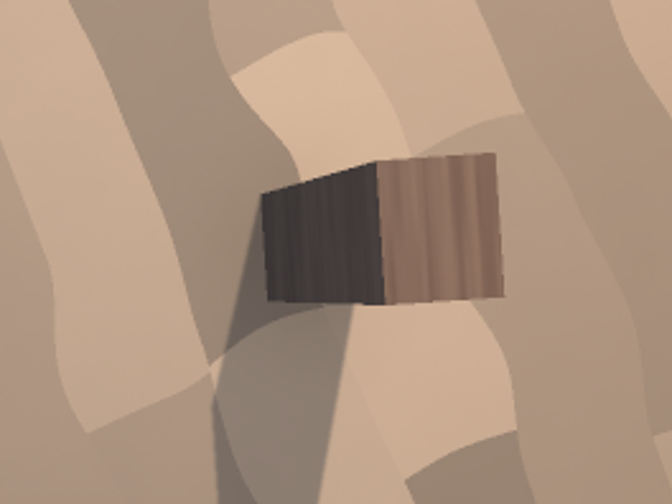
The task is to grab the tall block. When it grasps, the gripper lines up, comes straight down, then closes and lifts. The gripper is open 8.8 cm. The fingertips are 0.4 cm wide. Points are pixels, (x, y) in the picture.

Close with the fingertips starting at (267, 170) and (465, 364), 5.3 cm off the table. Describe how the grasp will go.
It slips out of the fingers as they lift.
